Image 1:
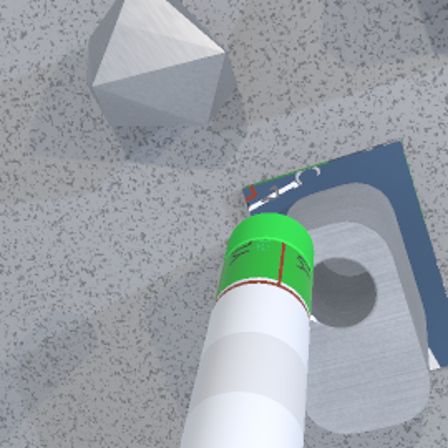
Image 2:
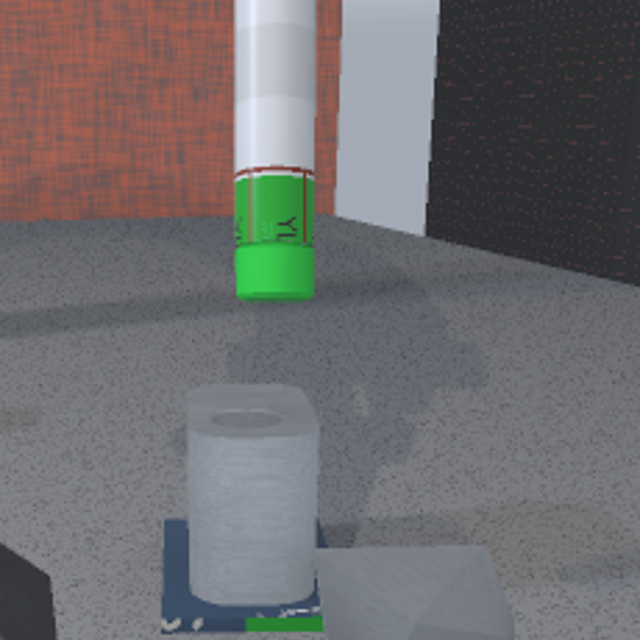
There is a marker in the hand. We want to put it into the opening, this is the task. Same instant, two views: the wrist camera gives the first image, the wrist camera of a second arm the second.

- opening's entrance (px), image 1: (338, 294)
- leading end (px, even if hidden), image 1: (270, 249)
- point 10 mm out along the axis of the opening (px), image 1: (335, 308)
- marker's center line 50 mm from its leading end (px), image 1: (247, 408)
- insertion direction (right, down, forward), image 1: [0.19, -0.30, 0.94]
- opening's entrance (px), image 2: (246, 418)
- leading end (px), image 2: (274, 299)
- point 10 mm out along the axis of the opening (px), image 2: (247, 380)
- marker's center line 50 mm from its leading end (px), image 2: (275, 69)
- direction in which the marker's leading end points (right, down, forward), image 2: [0.00, 0.99, 0.12]
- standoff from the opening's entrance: 34.3 mm
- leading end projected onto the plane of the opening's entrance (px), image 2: (272, 445)
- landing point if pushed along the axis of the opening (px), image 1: (291, 209)

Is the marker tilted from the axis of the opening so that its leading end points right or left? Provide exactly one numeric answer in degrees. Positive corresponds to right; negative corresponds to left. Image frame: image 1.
-7

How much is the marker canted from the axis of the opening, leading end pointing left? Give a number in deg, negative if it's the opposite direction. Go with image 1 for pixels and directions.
7

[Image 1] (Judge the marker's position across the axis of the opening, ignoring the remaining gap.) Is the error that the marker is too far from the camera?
No

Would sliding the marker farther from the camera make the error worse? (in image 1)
No

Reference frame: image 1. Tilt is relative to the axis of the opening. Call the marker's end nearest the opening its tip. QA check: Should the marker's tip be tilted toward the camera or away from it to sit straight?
The tip should be tilted 11° away from the camera.

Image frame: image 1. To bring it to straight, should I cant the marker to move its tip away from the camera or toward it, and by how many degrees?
Tip away from the camera, 11°
